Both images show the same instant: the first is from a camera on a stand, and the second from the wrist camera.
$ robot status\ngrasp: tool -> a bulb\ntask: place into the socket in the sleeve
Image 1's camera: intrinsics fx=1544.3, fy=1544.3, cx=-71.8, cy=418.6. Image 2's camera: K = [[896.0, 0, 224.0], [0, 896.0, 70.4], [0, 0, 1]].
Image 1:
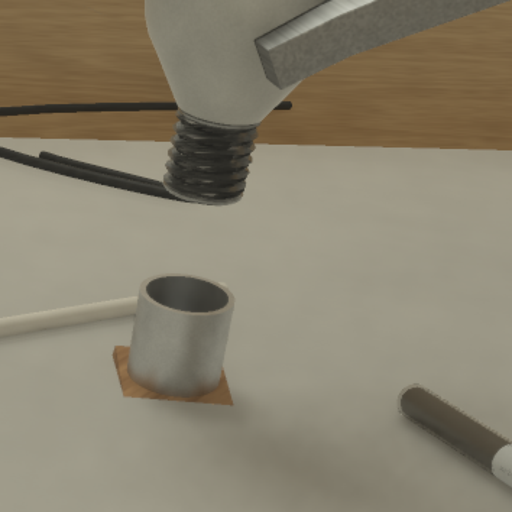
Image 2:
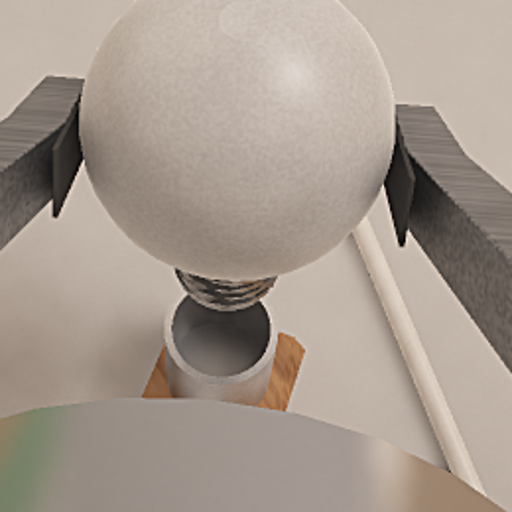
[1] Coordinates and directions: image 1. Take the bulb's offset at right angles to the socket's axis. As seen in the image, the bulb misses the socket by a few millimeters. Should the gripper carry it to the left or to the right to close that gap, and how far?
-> To the right, 1.0 mm

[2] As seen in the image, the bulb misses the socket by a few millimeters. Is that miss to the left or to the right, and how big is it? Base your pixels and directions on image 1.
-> To the left, 1.0 mm

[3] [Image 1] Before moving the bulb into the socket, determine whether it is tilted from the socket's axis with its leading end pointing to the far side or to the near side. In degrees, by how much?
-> near side, 1 deg

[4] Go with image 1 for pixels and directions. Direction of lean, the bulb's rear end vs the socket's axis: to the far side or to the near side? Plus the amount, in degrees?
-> far side, 1 deg

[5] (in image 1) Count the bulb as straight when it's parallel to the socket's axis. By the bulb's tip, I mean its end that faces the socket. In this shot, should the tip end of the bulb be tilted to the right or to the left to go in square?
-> It should be tilted to the right.

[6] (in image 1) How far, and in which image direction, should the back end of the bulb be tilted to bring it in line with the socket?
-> 2° to the left
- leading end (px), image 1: [202, 190]
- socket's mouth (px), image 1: [187, 293]
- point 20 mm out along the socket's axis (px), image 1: [197, 236]
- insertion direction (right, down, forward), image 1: [-0.08, 0.86, 0.50]
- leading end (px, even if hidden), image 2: [226, 261]
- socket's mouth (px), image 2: [221, 328]
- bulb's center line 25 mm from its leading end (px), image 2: [230, 210]
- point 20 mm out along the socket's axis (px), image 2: [223, 294]
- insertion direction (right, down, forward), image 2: [-0.03, 0.64, 0.77]
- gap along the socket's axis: 35.4 mm
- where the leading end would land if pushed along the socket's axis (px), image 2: [221, 324]
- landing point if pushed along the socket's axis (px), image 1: [184, 294]
